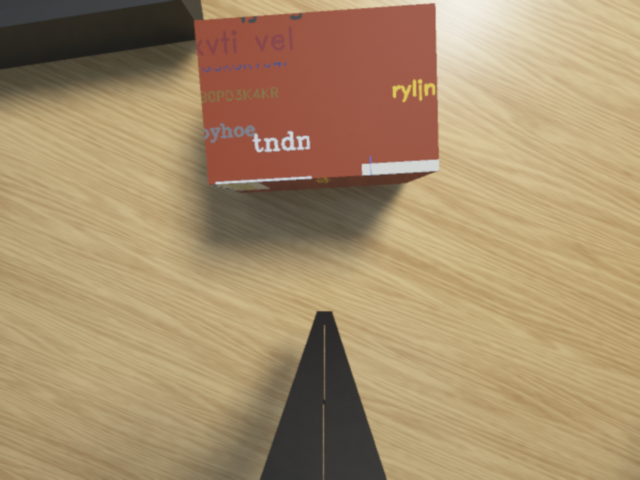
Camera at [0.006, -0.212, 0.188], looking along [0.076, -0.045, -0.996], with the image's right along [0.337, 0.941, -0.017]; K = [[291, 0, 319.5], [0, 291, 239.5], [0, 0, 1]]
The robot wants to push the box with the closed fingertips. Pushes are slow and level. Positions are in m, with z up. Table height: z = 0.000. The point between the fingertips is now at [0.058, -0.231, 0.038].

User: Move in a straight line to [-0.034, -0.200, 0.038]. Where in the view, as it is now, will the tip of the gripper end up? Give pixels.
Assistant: [321, 132]

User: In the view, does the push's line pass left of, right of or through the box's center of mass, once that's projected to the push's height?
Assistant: Through it

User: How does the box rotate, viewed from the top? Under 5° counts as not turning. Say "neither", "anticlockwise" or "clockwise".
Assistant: neither
